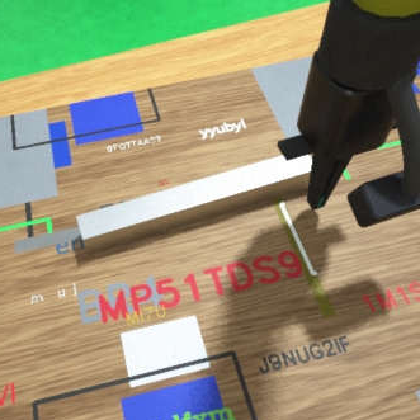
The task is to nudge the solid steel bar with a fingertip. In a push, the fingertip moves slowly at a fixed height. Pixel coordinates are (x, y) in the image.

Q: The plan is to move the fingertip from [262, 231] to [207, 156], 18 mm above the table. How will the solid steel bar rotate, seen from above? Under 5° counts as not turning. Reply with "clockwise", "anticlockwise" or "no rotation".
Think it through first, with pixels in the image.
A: In the image, it goes mostly up.
The center of mass is at [199, 200].
The push's line passes right of the center of mass.
Pushing up, right of the center of mass, turns it counterclockwise.
Answer: anticlockwise
